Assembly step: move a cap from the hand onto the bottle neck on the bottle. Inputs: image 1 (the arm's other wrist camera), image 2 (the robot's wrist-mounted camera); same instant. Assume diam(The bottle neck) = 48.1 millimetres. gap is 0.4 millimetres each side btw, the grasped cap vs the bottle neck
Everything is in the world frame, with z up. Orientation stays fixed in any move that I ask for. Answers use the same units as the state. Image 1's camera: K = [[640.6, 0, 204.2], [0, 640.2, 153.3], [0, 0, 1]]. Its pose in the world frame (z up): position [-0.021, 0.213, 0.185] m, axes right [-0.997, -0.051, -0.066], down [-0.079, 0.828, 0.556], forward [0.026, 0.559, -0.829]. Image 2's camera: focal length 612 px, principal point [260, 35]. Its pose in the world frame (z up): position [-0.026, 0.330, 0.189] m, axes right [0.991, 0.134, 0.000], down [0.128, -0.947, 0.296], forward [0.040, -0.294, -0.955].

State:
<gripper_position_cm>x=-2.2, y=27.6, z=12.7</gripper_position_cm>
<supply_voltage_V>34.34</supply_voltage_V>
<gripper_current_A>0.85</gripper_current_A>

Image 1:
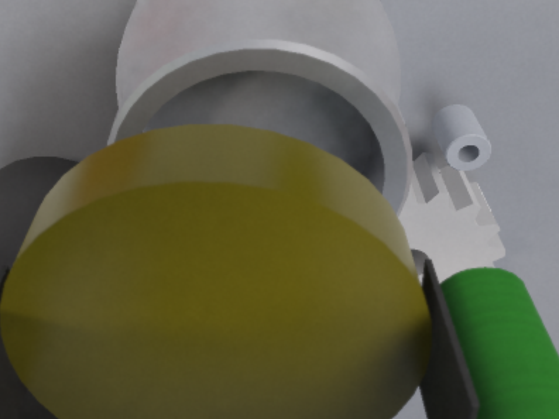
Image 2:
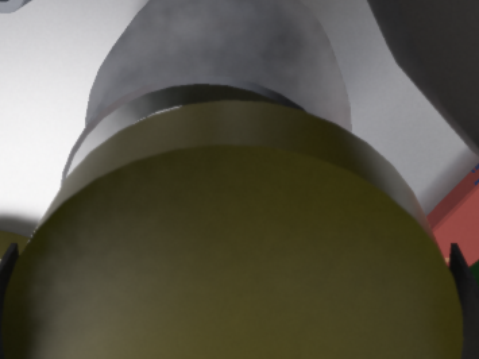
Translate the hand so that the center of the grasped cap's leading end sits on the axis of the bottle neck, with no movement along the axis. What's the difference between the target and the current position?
x=-0.5, y=-0.4, z=0.0
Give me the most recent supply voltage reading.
34.34 V
